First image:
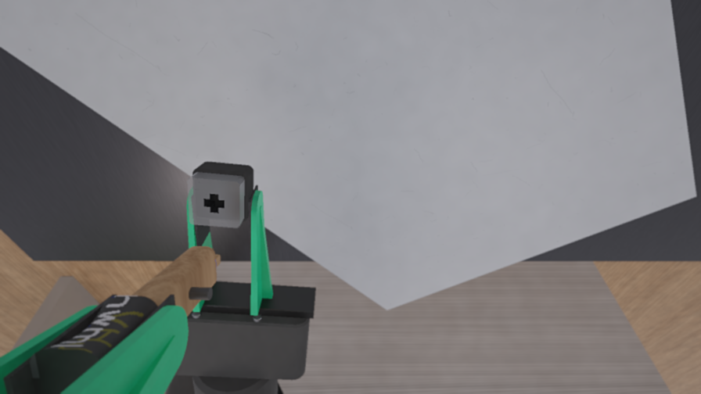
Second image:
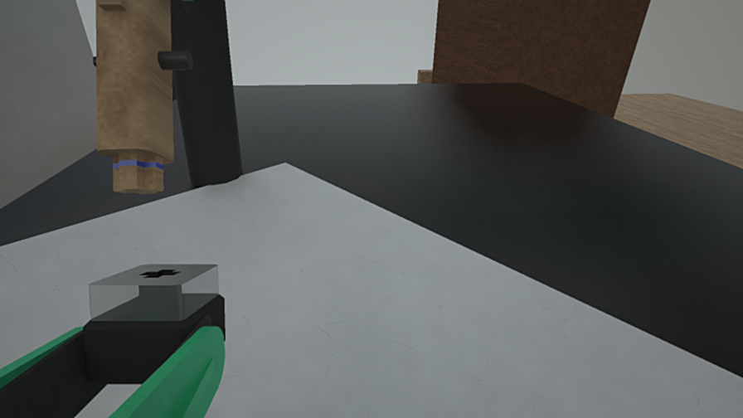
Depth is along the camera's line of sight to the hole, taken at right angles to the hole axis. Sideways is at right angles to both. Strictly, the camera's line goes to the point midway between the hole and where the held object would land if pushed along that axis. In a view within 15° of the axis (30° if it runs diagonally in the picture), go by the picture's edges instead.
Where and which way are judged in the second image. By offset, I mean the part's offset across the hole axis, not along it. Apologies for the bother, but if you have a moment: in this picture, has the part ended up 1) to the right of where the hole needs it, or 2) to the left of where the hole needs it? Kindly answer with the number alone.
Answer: 2
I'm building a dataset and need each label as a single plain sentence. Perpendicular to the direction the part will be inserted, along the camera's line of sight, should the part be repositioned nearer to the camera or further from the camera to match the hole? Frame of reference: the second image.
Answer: It should be repositioned further from the camera.
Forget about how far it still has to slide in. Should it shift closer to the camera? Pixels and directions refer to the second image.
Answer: No
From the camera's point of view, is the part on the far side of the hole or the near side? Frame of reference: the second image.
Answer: The near side
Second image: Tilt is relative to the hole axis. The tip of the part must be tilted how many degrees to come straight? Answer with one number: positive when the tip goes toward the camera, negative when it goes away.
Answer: -8°
